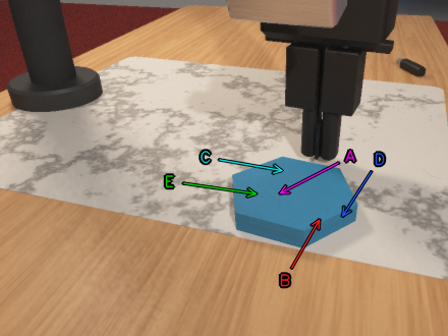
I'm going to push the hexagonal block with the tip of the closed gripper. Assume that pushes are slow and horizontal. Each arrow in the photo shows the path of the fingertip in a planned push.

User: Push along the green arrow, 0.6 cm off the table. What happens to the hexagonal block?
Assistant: It slides along with almost no turn.
